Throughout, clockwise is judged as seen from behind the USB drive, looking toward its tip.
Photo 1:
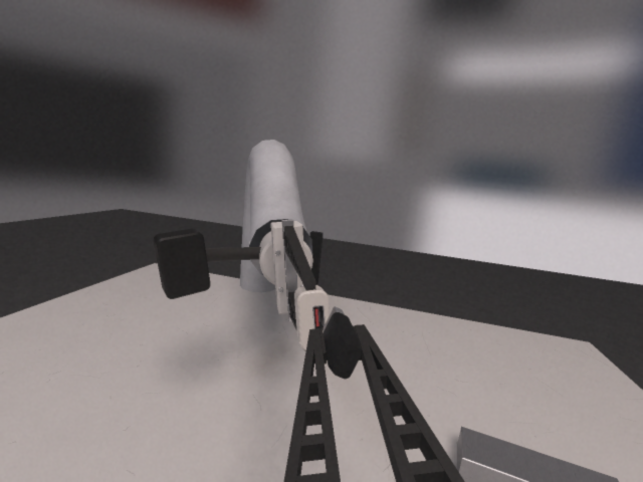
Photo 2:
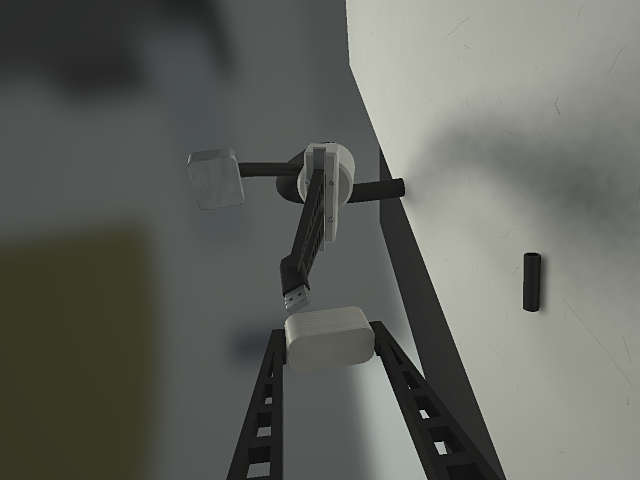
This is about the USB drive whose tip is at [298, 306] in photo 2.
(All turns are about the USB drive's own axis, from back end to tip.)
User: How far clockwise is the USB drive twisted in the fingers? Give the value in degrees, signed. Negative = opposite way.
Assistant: 30
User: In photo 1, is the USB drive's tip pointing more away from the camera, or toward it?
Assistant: Away
